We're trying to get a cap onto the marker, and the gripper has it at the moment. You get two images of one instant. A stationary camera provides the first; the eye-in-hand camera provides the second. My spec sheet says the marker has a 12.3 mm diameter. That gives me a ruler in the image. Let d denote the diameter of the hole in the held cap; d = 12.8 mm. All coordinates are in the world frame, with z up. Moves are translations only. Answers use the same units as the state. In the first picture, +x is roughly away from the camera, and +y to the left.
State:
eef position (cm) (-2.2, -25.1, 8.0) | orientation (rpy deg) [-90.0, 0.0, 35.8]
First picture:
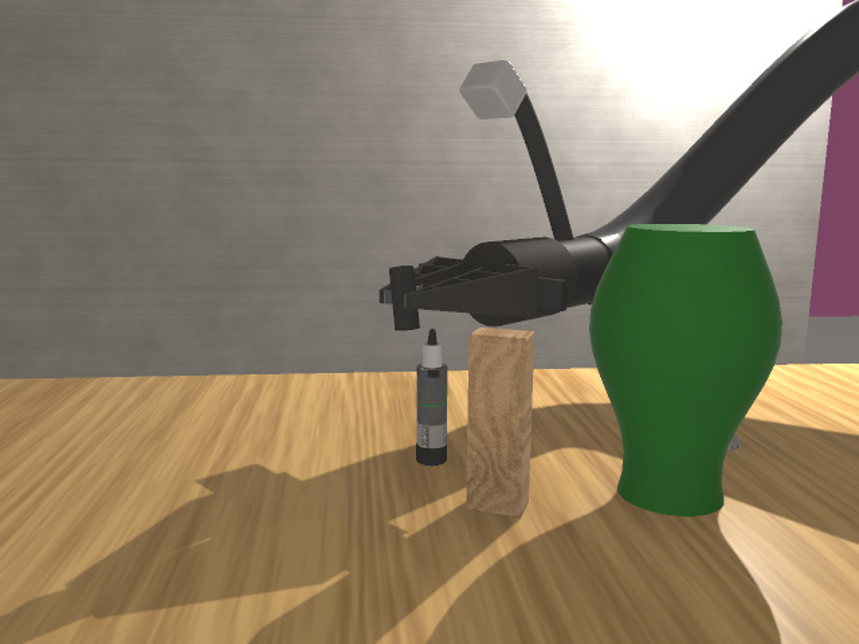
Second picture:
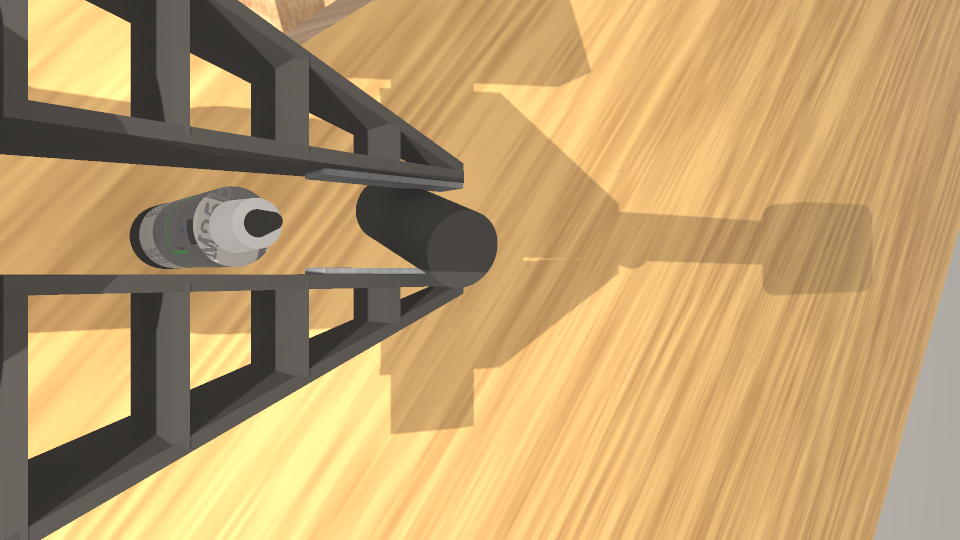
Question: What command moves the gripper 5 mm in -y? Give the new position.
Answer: (-2.2, -25.6, 8.0)
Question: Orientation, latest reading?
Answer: [-90.0, 0.0, 35.8]
